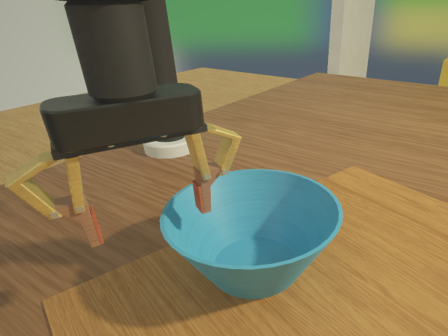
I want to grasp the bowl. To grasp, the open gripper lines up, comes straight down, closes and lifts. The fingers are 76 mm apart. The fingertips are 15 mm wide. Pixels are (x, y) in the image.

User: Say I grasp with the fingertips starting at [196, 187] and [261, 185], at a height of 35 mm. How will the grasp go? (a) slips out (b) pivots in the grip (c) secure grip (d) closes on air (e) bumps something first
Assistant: d
